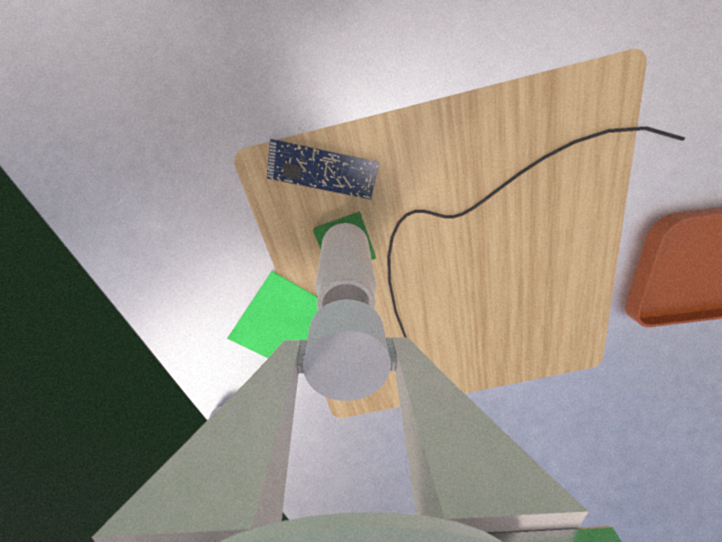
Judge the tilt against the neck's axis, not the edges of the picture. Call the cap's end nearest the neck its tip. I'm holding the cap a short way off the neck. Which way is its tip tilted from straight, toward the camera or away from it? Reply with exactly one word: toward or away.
away
